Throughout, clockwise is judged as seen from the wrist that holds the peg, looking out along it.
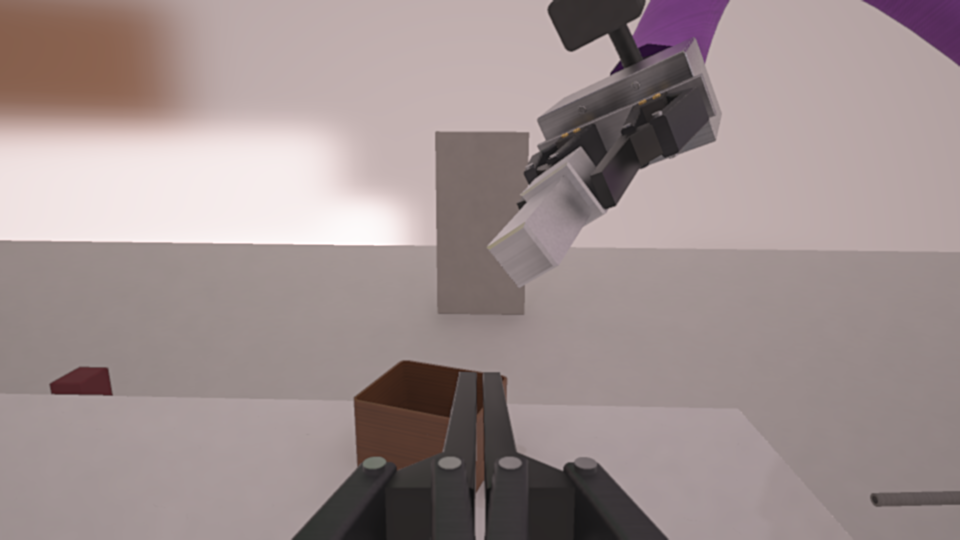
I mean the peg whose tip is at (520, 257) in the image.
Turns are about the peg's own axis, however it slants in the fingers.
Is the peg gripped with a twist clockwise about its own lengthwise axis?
Yes
